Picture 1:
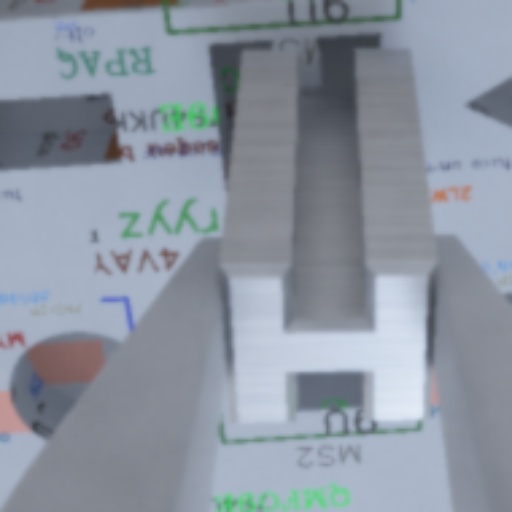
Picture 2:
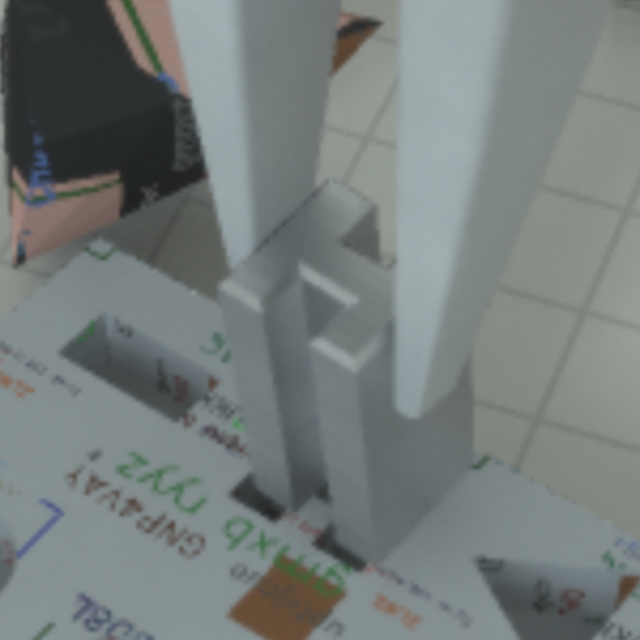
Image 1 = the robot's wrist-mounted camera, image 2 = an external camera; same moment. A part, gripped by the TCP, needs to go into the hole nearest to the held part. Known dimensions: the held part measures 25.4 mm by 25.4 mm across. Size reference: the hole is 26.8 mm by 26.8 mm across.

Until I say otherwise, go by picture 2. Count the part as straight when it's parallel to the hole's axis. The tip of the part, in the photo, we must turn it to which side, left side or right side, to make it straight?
left

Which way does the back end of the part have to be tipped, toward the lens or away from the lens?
Away from the lens

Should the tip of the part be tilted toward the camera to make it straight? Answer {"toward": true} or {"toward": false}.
{"toward": true}

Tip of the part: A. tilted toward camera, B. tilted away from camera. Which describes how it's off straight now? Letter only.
B

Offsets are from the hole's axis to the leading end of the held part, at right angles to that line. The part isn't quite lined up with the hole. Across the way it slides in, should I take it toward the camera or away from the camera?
away

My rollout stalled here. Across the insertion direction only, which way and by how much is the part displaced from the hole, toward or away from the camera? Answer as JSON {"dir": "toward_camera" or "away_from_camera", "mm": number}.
{"dir": "toward_camera", "mm": 1.6}

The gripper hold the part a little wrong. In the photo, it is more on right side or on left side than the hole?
Right side

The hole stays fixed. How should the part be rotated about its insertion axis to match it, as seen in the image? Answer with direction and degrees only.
counterclockwise 3 degrees

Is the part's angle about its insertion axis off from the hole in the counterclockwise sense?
No.

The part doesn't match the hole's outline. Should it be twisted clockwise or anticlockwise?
anticlockwise
